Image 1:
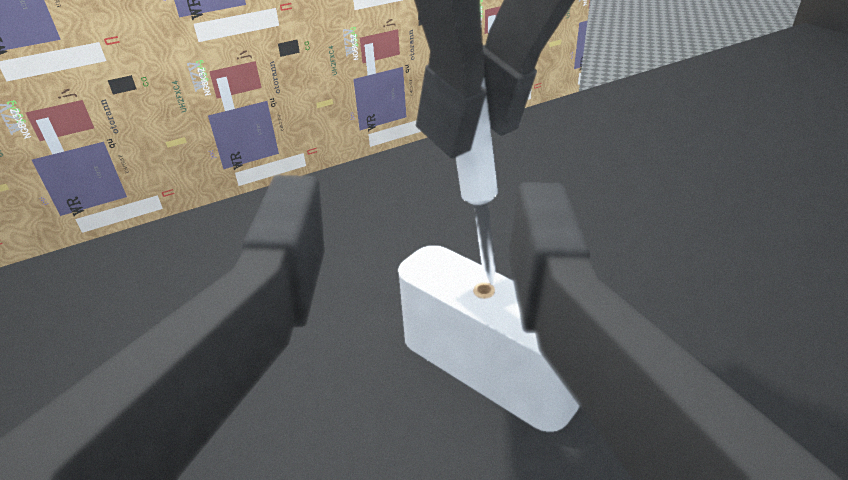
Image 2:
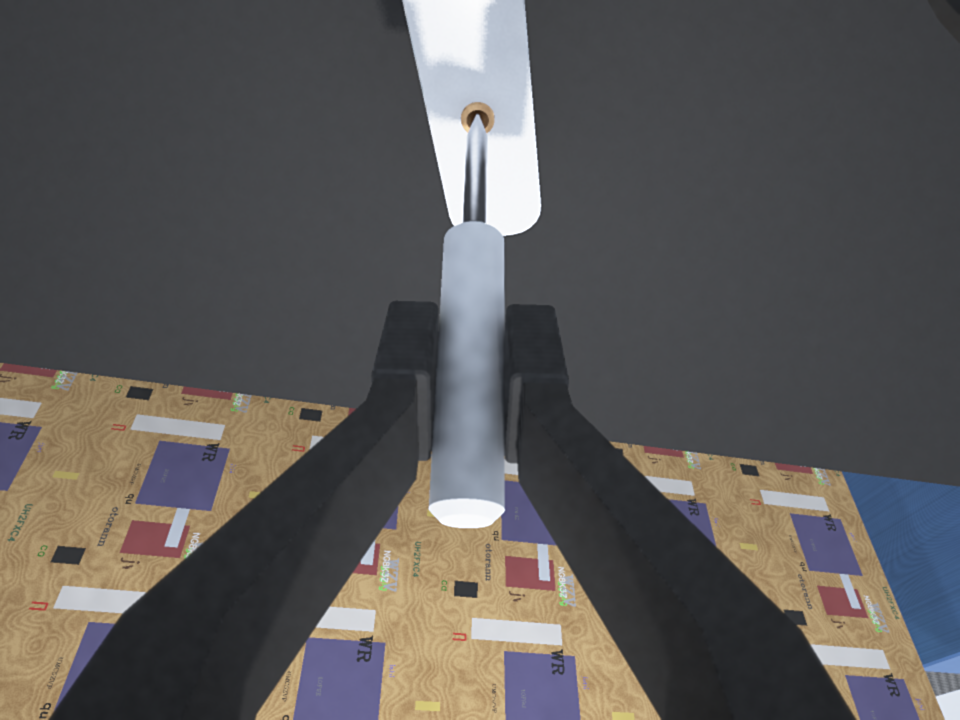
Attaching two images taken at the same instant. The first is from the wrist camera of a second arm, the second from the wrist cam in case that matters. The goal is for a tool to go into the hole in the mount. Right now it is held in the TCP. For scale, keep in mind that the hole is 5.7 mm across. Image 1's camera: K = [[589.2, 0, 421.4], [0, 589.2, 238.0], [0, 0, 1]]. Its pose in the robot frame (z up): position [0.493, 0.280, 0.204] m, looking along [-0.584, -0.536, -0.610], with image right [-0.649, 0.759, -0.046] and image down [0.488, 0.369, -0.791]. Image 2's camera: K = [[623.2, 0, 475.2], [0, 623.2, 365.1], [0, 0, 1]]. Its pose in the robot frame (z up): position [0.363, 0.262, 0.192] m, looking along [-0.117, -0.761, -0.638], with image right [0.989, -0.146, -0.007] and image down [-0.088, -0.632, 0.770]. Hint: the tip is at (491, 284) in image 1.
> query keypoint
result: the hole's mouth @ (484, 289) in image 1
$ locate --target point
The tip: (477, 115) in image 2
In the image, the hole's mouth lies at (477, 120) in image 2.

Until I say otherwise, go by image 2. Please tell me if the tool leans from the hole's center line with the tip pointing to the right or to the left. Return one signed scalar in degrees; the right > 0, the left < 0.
+0.7

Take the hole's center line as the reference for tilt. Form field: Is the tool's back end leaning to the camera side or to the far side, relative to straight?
The back end leans 11.7° to the far side.

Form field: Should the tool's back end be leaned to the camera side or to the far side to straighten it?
The back end should be leaned 11.7° to the camera side.

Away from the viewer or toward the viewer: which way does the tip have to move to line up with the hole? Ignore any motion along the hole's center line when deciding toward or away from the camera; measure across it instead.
away

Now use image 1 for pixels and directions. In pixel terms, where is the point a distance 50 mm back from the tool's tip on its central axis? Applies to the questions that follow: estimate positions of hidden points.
(475, 165)

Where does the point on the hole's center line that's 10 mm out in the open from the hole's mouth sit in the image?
(484, 270)

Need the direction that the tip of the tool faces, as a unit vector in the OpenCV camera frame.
[0.17, 0.87, 0.47]

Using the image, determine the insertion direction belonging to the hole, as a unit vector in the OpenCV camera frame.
[0.05, 0.79, 0.61]

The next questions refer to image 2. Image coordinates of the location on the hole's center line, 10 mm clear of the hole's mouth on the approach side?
(477, 142)

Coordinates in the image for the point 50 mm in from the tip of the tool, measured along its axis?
(472, 284)

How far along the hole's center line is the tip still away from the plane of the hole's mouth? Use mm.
5 mm

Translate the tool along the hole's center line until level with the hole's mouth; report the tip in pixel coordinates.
(477, 105)

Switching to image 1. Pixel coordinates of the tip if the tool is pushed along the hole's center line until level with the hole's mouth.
(491, 294)
